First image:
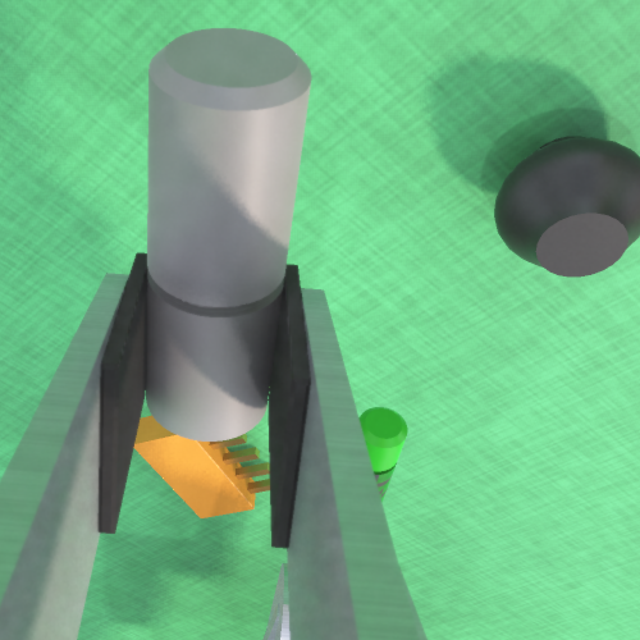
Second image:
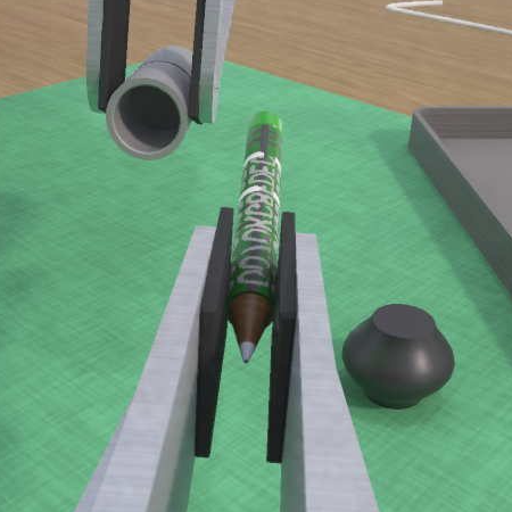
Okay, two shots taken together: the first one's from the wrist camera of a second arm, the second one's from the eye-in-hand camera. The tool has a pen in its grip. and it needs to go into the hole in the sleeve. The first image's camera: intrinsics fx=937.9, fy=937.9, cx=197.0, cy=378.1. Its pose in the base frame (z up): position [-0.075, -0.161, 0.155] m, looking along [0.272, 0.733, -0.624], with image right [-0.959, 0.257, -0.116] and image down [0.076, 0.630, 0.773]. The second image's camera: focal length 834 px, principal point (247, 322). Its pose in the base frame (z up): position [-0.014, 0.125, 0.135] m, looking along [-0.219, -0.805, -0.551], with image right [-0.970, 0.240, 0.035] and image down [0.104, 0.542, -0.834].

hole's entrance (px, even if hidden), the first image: (206, 396)
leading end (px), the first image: (383, 423)
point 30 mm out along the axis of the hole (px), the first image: (198, 519)
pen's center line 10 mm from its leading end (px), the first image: (372, 459)
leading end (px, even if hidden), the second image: (265, 125)
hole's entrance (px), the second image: (146, 120)
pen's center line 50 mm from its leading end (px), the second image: (256, 234)
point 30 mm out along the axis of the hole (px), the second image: (122, 154)
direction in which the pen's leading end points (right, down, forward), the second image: [0.05, -0.57, 0.82]
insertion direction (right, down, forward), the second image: [0.04, -0.44, 0.90]
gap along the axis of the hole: 1.2 mm
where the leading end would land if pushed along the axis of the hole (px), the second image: (265, 124)
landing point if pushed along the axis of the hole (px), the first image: (385, 417)
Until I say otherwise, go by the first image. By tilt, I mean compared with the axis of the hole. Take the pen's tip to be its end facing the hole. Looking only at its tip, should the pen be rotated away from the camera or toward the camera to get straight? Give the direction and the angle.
Away from the camera, 9.0°
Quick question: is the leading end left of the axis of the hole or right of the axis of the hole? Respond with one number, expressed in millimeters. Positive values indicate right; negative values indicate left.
+26.7
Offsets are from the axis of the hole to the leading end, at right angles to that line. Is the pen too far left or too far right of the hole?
right
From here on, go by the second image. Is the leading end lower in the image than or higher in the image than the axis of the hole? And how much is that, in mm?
lower, 0.7 mm
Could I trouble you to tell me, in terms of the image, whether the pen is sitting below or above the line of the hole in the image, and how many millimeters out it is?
Below, 0.7 mm
